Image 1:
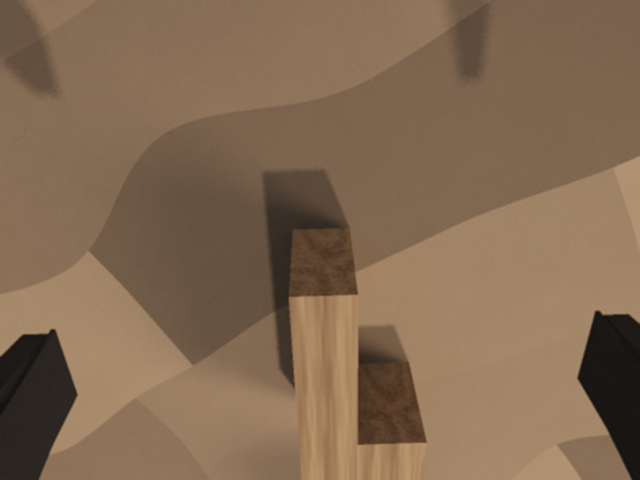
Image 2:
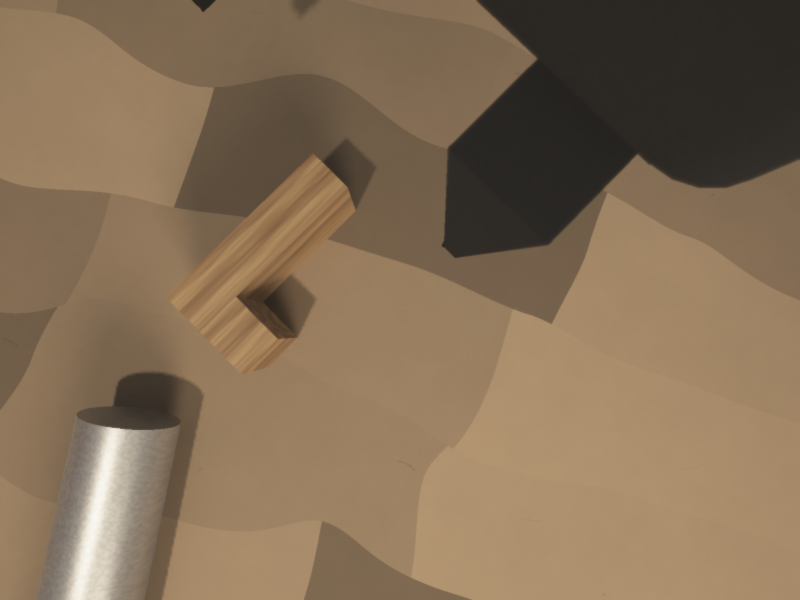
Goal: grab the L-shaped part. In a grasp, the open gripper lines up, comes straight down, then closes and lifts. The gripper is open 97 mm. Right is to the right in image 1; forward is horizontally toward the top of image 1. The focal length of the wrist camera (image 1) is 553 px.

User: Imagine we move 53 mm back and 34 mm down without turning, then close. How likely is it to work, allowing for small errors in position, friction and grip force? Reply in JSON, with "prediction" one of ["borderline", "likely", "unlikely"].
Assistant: {"prediction": "borderline"}

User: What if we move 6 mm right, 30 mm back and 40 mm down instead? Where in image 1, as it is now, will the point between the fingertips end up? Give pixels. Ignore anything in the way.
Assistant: (344, 340)

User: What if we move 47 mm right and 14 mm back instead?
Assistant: (557, 405)

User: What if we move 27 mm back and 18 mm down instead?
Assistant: (325, 390)
